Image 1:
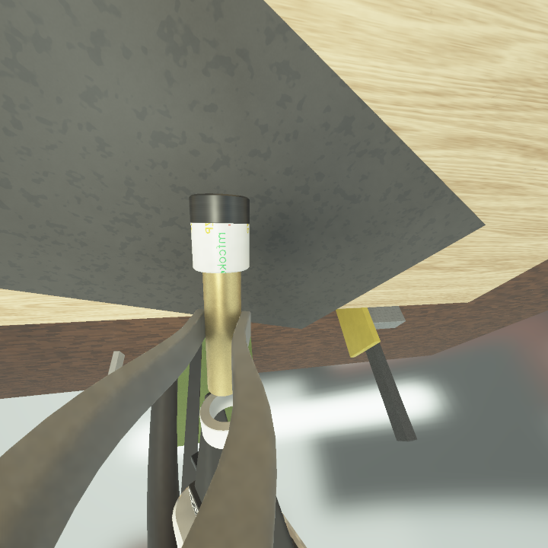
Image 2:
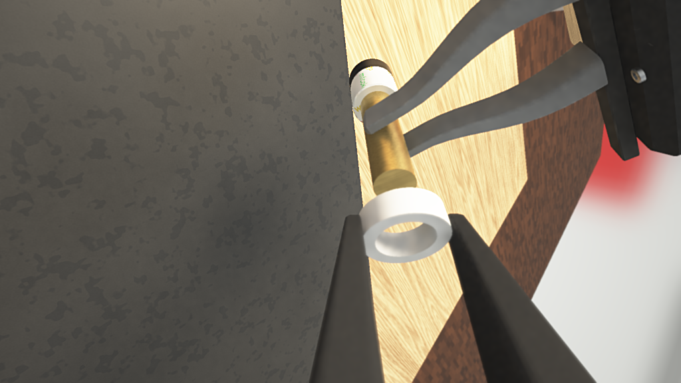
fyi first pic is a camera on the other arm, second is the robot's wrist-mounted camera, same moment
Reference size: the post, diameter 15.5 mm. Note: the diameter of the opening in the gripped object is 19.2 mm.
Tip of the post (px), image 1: [224, 384]
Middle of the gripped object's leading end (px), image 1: [229, 405]
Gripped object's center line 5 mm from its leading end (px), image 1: [230, 413]
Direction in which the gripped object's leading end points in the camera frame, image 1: [-0.06, -0.97, -0.23]
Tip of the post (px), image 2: [395, 185]
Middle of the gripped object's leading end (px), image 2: [400, 215]
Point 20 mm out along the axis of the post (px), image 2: [405, 230]
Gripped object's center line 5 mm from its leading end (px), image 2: [403, 228]
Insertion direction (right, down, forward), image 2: [-0.04, -0.69, 0.72]
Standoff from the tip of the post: 12.3 mm
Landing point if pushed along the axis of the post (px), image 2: [394, 190]
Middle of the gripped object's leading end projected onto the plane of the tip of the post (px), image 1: [229, 382]
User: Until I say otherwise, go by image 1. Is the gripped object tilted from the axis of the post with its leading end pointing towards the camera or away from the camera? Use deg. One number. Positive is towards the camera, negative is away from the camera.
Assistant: 0
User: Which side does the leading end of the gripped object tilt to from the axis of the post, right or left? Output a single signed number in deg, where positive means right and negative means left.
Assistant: -5
